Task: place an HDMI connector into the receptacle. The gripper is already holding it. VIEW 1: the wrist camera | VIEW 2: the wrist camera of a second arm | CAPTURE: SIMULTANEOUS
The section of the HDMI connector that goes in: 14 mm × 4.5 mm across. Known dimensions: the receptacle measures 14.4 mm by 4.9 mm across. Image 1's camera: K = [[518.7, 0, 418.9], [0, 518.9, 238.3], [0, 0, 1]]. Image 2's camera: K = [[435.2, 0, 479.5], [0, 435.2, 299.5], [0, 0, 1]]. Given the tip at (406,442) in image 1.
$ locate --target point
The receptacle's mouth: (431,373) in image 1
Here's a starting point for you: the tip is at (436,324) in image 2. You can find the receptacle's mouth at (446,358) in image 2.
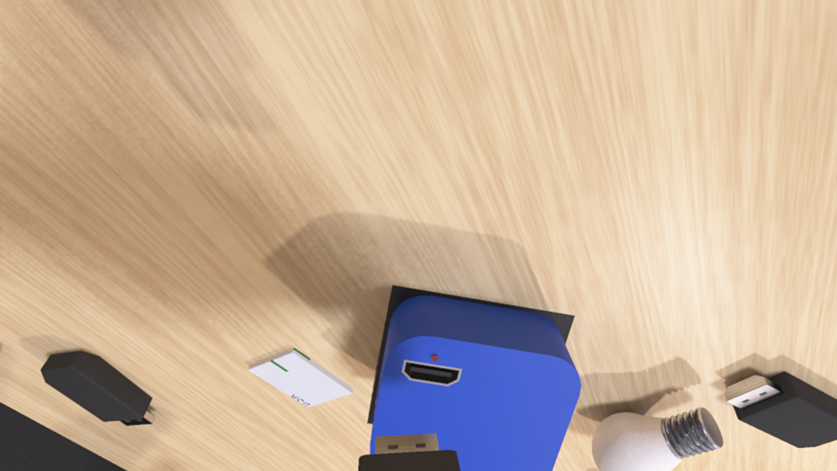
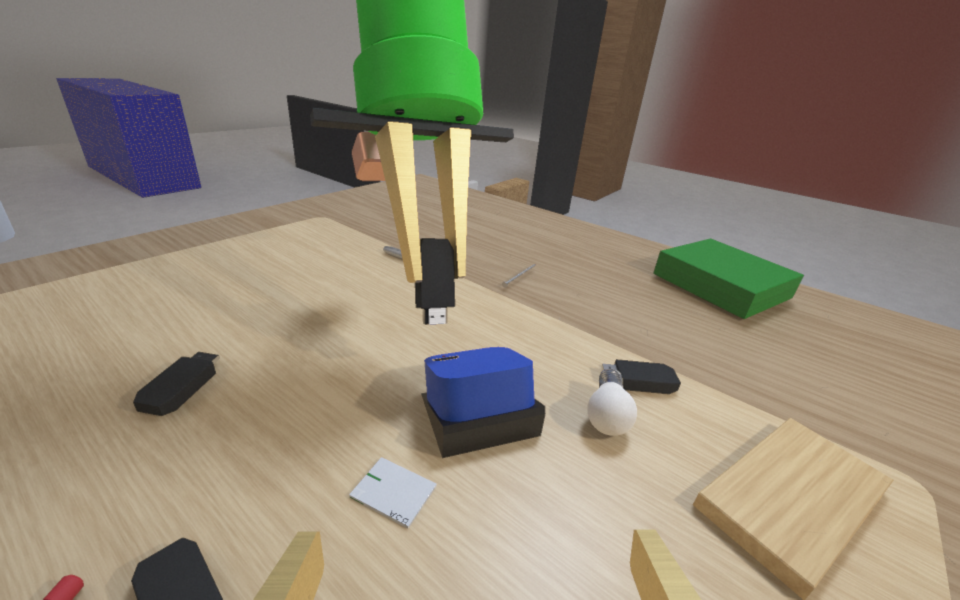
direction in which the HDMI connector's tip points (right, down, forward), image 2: [0.03, 1.00, 0.02]
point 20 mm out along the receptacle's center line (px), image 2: (443,324)
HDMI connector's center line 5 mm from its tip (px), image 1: (407,457)

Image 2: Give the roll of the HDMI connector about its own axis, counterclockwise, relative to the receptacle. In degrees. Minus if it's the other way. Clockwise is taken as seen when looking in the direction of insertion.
11

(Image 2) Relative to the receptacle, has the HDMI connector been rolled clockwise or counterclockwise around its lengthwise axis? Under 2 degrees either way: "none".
counterclockwise

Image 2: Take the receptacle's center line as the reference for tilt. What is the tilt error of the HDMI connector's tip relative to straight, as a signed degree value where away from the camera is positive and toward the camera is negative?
-7°

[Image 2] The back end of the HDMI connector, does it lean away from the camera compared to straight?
Yes

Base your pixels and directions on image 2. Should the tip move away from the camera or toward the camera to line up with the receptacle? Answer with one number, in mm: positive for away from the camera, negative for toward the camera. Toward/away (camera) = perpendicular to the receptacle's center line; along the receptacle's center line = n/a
5.3

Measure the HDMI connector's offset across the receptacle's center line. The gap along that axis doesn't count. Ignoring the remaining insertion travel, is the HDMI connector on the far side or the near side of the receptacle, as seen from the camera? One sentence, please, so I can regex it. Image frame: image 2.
It is on the near side.
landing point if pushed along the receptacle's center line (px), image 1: (408,383)
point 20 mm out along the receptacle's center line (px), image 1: (432,426)
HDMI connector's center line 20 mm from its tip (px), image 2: (434,288)
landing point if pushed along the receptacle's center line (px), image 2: (438,361)
